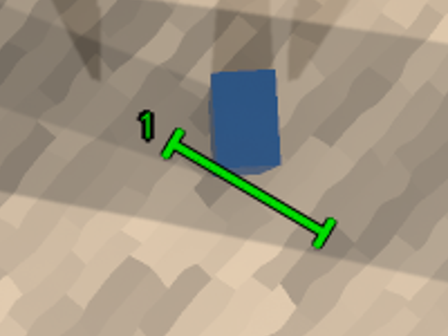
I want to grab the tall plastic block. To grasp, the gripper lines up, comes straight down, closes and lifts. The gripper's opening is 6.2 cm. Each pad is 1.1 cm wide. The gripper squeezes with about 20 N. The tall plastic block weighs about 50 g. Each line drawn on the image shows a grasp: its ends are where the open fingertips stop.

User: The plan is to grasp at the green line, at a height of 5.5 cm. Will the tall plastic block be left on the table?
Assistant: Yes
